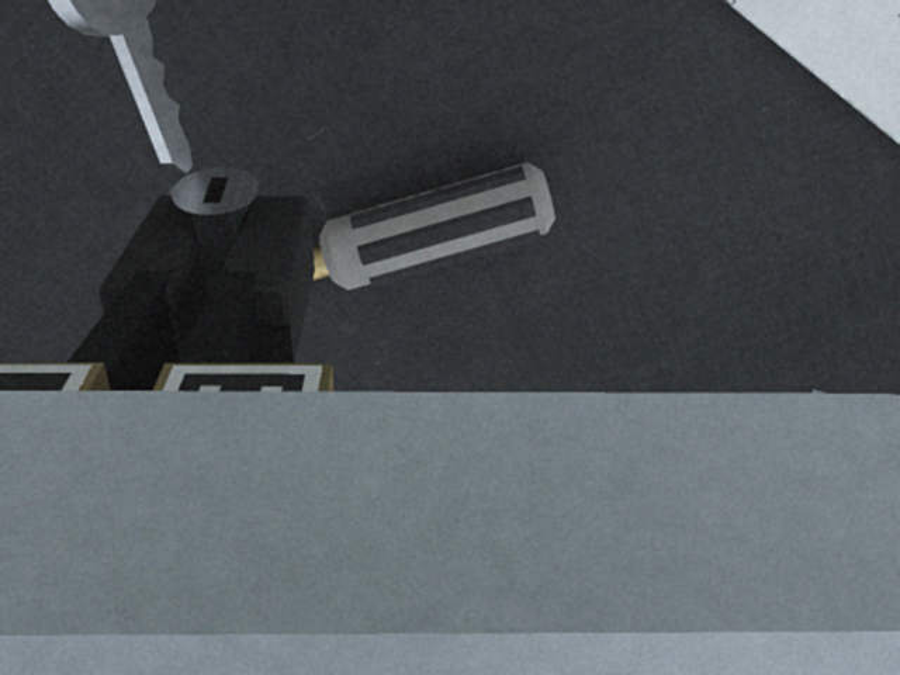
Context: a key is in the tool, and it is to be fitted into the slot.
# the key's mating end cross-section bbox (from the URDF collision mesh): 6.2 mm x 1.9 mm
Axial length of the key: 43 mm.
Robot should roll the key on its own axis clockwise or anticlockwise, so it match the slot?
anticlockwise
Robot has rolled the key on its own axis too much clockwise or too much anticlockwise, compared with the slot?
clockwise
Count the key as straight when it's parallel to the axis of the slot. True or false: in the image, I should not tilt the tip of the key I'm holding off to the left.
False
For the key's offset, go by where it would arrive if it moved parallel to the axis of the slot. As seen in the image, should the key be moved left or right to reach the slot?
Right
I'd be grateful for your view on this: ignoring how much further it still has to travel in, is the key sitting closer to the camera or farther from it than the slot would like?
farther
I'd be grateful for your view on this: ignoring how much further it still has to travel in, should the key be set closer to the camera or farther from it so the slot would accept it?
closer
